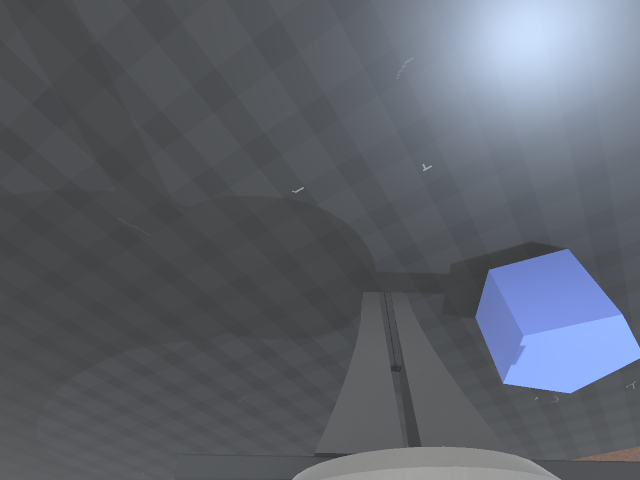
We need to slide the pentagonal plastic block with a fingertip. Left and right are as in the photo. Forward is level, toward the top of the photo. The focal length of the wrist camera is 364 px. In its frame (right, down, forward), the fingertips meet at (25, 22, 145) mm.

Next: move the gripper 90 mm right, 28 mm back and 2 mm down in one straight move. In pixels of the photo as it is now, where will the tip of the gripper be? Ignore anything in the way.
(575, 335)

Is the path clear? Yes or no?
No

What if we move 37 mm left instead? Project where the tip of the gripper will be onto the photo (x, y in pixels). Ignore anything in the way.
(289, 294)

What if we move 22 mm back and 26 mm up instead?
(387, 387)
